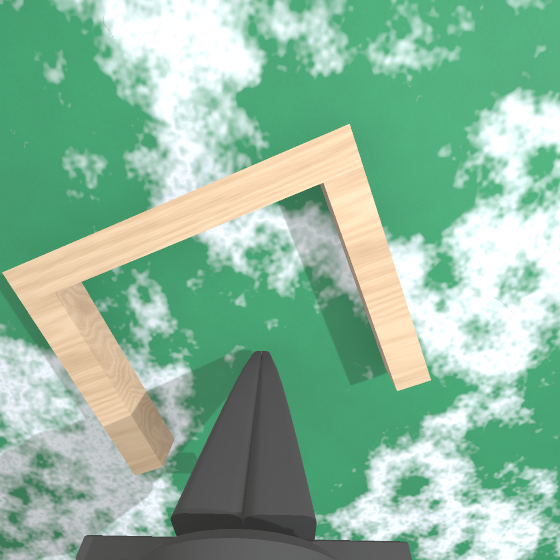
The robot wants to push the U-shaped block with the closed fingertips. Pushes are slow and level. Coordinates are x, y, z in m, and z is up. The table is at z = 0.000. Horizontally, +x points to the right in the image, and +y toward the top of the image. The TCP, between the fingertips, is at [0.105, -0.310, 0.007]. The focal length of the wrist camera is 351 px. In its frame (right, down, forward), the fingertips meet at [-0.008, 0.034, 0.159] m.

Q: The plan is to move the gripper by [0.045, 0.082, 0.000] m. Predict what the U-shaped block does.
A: It slides, and turns counterclockwise by about 10° (seen from above).

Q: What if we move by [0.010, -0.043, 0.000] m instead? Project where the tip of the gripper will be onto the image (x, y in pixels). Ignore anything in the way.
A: [283, 433]
